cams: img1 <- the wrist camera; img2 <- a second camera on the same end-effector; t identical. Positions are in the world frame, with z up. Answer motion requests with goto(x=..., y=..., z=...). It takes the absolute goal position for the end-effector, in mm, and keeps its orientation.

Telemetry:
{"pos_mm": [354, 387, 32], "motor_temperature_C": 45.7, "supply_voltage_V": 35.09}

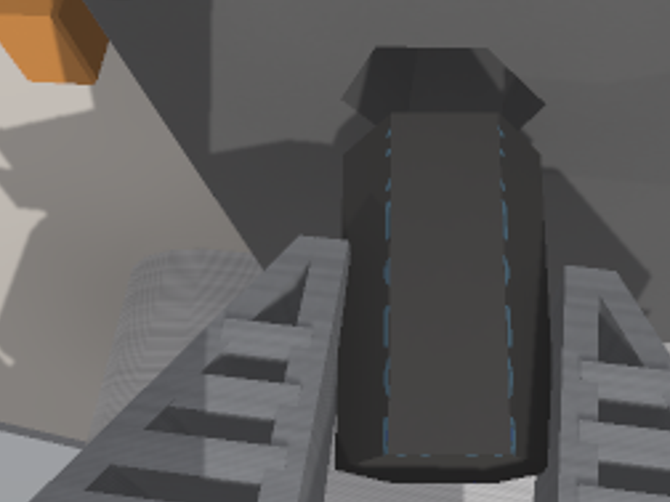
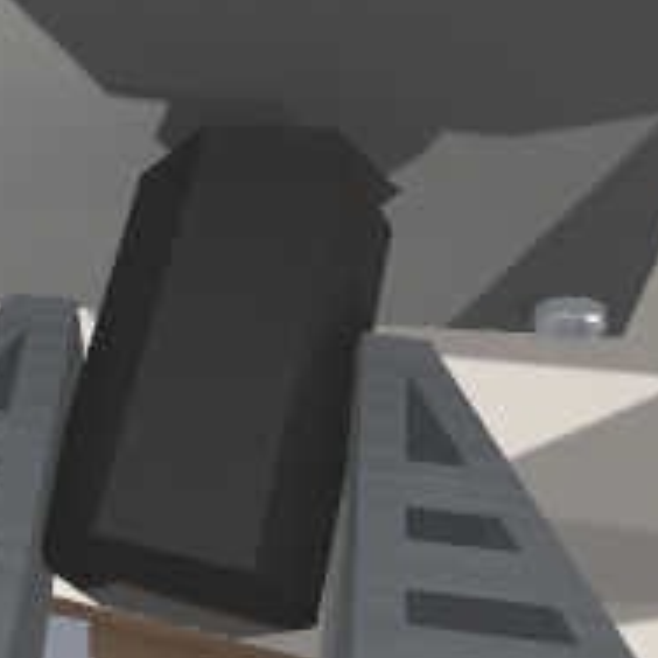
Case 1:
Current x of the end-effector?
354 mm
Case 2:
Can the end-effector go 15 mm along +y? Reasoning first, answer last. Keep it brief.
Now at [354, 387, 32]
Move by [0, 15, 0]
x: 354 + 0 = 354
y: 387 + 15 = 402
z: 32 + 0 = 32
Answer: goto(x=354, y=402, z=32)
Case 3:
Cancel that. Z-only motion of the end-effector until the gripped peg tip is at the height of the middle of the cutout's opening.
goto(x=354, y=387, z=28)
